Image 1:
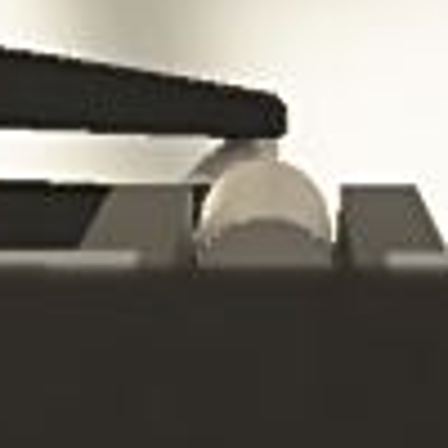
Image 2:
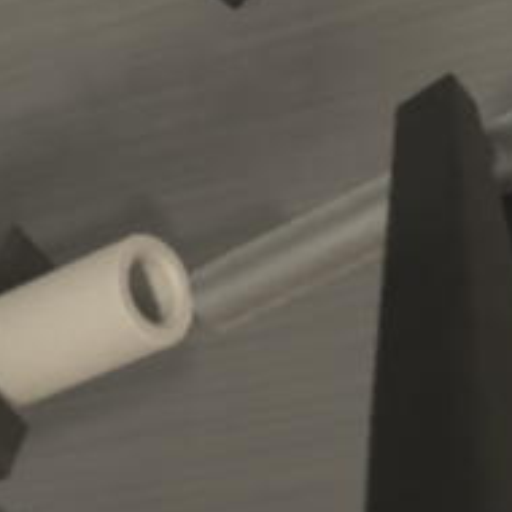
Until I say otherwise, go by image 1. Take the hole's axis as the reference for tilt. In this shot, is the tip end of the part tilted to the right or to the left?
It's tilted to the left.
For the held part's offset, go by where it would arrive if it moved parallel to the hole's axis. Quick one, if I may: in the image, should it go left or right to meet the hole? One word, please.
right
